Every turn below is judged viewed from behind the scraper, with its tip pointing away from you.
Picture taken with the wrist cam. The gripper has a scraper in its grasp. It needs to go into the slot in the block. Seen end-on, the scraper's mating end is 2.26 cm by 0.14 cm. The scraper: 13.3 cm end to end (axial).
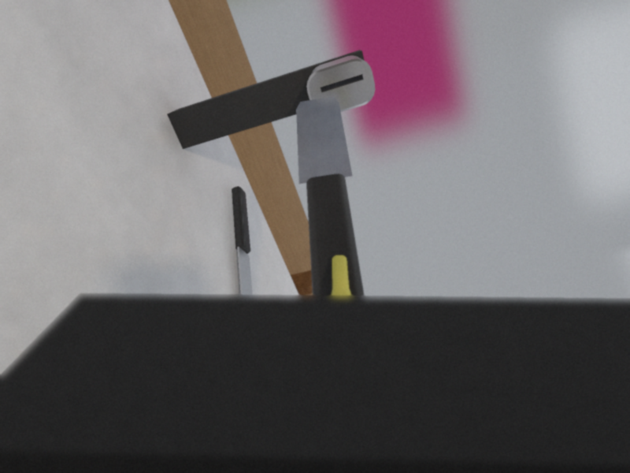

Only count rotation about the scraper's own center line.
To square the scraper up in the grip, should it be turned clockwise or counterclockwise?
Clockwise
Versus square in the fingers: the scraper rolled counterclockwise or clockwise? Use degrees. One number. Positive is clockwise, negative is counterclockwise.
-9
